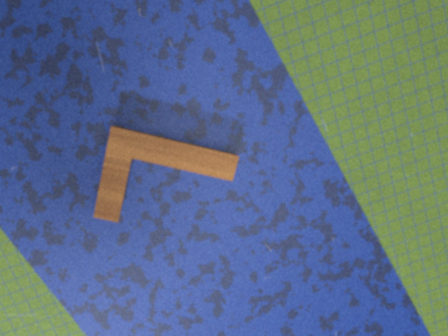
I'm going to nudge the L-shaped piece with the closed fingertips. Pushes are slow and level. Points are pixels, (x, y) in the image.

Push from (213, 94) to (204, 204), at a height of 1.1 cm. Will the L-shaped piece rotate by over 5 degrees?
Yes.
